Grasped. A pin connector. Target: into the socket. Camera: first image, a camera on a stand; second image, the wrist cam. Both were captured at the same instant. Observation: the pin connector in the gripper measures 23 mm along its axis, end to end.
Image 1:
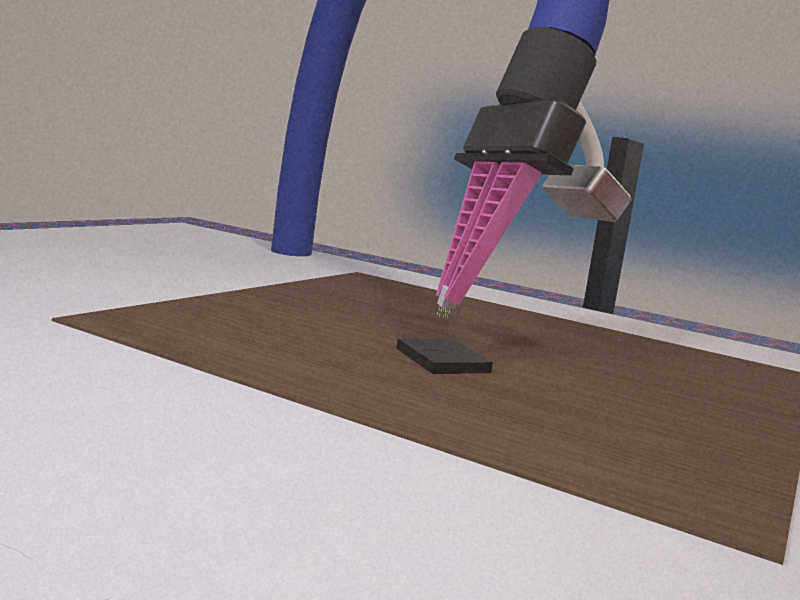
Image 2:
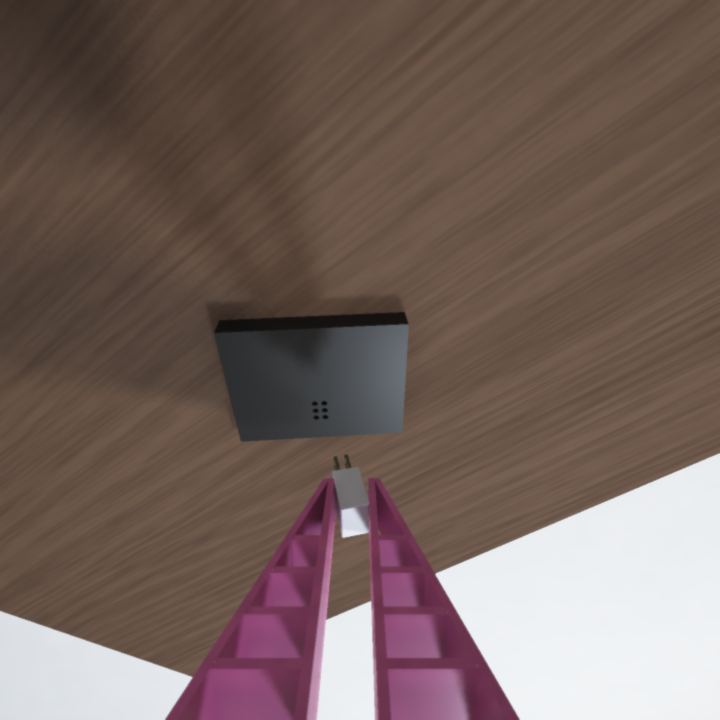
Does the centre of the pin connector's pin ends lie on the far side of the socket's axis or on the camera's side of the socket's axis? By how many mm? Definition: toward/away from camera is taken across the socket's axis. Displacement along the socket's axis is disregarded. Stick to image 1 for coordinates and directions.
5.5 mm to the camera's side

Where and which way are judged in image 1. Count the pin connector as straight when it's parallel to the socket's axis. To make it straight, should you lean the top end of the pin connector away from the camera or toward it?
away

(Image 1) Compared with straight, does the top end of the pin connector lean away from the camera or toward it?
toward

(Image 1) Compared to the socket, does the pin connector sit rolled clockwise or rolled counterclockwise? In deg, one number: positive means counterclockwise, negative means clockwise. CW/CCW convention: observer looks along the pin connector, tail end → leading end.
-0.8
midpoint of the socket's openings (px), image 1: [431, 349]
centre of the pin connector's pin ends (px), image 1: [442, 315]
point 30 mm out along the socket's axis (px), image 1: [436, 312]
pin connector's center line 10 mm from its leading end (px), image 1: [446, 303]
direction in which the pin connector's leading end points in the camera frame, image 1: [-0.28, 0.92, 0.28]
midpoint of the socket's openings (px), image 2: [320, 410]
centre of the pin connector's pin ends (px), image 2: [341, 465]
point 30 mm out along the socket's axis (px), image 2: [318, 472]
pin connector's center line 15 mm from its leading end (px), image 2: [350, 500]
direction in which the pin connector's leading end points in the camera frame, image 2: [-0.21, -0.46, 0.86]
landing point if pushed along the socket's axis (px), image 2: [339, 406]
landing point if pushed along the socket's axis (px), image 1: [437, 352]

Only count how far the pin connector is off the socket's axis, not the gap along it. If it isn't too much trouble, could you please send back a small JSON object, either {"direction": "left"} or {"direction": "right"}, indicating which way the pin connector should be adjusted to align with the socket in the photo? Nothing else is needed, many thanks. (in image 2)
{"direction": "left"}

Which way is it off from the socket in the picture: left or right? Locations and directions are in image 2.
Right
